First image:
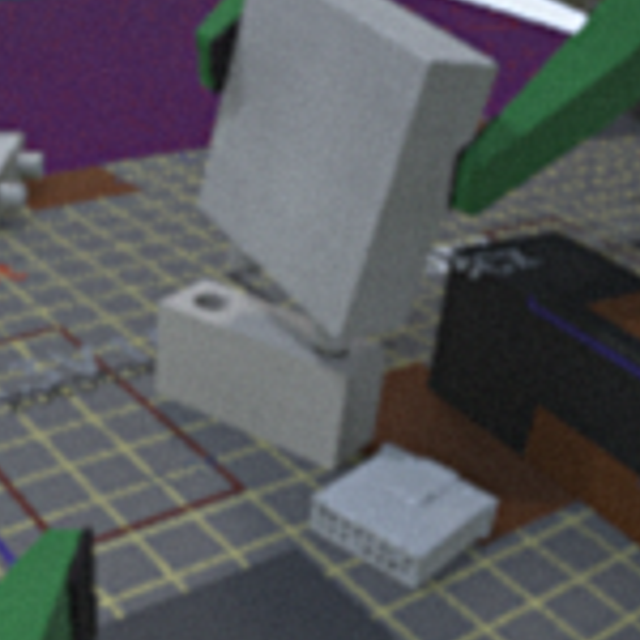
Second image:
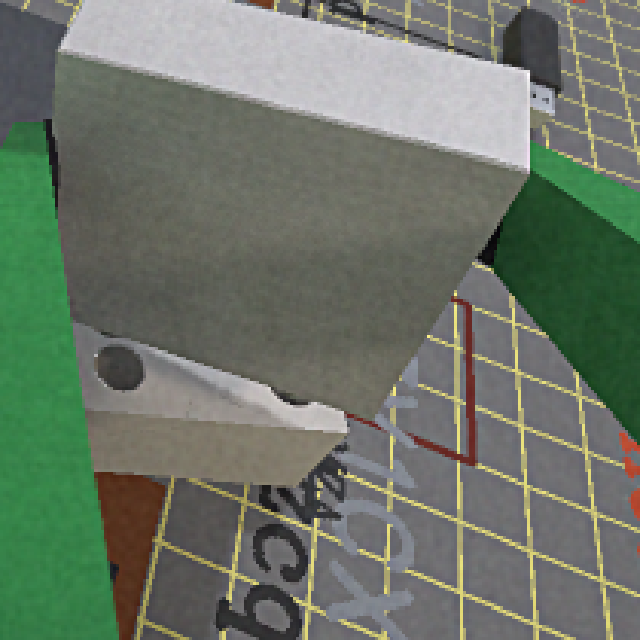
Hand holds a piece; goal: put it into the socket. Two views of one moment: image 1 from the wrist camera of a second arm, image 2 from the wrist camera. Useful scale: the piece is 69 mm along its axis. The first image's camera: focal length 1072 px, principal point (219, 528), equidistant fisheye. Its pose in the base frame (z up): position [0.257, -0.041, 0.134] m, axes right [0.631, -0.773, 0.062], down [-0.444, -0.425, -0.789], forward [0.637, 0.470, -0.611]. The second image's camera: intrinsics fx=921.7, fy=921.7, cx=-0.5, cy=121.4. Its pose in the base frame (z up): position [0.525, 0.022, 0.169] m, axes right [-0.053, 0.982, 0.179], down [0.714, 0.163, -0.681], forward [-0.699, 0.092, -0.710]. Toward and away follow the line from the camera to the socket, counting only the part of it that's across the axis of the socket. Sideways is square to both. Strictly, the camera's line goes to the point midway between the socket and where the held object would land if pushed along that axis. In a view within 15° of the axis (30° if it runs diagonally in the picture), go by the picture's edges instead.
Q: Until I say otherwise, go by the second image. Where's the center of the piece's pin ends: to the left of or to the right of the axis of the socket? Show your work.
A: Lower end at (201, 348), socket at (207, 374)
Gap along the axis ≈ 7.6 mm
Pushed straight in, it lands at (188, 369)
Its miss has a component of 19.1 px left
Scale that way ≈ 5.74 px/mm
Offset = 19.1 / 5.74 = 3.3 mm
Final answer: Left
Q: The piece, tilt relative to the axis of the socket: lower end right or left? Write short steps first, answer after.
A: Lower end at (201, 348)
50 mm back along its center line: (259, 162)
If it were straight, that would be at (322, 166)
The difference has a component of 53.2 px left
At about 7.49 px/mm, that's 53.2 / 7.49 = 7.1 mm
Its tail end leans asin(7.1 / 50) = 8° that way, so its lower end points right
Final answer: Right
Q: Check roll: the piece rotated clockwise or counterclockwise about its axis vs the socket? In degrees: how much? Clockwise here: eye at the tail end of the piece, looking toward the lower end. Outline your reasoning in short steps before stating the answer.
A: Across its lower end, its midline runs from (90, 311) to (320, 387)
Matched to the socket, that would run from (85, 348) to (318, 348)
So it's rolled about 21° clockwise
Final answer: 21 deg clockwise
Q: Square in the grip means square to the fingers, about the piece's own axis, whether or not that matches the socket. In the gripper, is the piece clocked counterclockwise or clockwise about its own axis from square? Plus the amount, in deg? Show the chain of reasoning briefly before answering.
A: Across its lower end, its midline runs from (90, 311) to (320, 387)
Square in the fingers, that would run from (85, 348) to (318, 348)
So it's rolled about 21° clockwise
Final answer: 21 deg clockwise
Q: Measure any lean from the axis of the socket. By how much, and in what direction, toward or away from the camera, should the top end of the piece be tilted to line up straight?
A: 6° away from the camera
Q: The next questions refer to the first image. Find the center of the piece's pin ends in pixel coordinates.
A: (284, 299)
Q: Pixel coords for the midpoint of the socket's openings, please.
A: (270, 323)
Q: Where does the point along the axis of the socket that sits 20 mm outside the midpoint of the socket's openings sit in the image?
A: (278, 242)
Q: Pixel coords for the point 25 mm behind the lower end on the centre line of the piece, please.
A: (313, 201)
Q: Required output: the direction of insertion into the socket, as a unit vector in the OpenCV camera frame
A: [-0.06, 0.79, 0.61]
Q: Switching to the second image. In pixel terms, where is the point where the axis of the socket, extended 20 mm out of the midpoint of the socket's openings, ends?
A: (247, 317)
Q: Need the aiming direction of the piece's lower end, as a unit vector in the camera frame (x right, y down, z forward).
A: [0.00, 0.69, 0.72]
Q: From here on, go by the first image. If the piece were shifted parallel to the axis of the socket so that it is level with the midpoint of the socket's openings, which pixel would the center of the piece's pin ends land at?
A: (281, 329)
